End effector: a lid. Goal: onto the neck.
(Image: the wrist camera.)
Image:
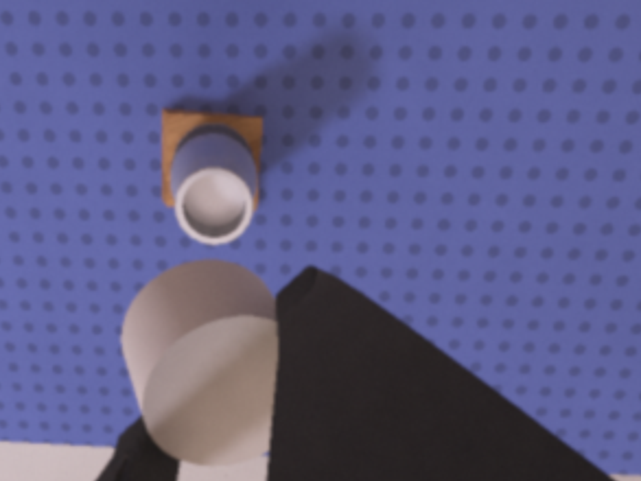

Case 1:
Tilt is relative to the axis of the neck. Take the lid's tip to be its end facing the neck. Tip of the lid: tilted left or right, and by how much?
Left by 14°

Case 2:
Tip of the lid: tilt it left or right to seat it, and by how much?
Right by 14°

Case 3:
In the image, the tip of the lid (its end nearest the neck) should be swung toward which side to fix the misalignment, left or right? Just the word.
right

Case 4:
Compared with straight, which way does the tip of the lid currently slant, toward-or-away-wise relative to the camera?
Toward the camera

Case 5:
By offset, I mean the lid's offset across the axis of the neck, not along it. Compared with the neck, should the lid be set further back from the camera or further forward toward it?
Further back

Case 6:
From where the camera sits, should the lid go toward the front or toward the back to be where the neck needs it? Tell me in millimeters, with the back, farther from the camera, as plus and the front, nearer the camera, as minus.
+3.0 mm

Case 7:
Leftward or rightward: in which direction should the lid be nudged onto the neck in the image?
Rightward
